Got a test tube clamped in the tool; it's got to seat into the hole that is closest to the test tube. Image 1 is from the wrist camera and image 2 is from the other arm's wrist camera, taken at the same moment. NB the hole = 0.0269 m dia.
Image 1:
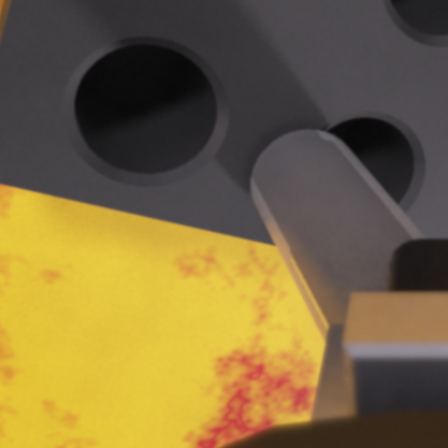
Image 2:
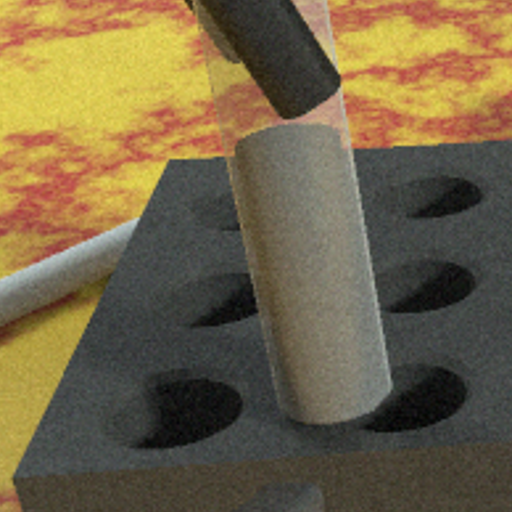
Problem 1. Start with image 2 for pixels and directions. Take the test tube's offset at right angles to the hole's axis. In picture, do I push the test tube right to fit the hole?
Yes

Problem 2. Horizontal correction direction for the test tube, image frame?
right

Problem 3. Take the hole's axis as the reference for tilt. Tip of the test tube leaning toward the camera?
Yes

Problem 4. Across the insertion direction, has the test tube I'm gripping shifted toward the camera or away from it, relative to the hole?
It has shifted toward the camera.
